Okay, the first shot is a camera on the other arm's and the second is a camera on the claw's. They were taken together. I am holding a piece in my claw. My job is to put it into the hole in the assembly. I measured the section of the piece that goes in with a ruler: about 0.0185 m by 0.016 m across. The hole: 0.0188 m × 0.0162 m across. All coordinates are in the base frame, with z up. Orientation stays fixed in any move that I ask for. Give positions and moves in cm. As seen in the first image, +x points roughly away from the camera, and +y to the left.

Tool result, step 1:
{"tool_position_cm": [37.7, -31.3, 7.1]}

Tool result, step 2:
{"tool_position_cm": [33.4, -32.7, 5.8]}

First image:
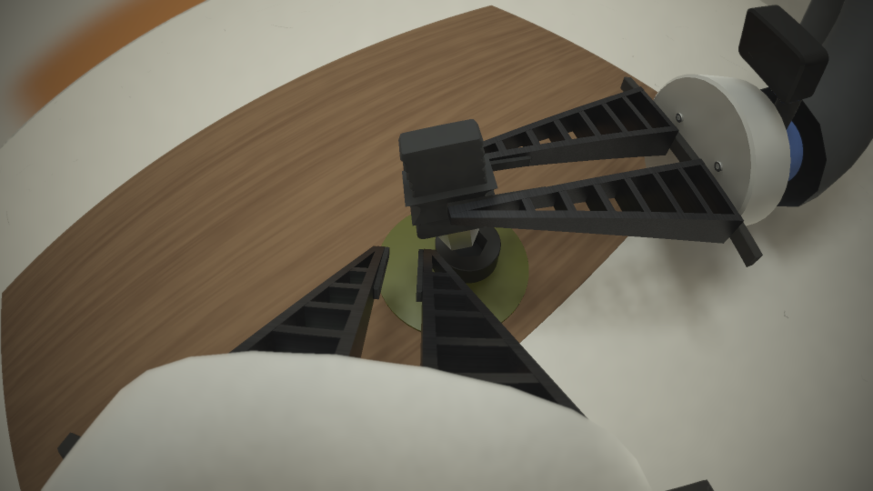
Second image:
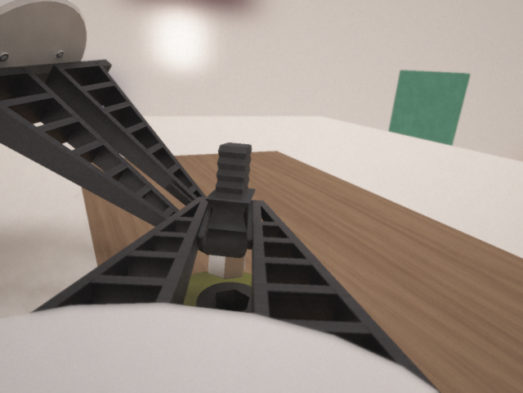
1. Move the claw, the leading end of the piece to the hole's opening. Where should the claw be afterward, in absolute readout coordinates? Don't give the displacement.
[33.8, -33.2, 4.6]
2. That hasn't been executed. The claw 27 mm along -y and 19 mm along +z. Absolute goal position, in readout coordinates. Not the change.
[33.4, -35.4, 7.7]
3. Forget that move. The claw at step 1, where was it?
[37.7, -31.3, 7.1]
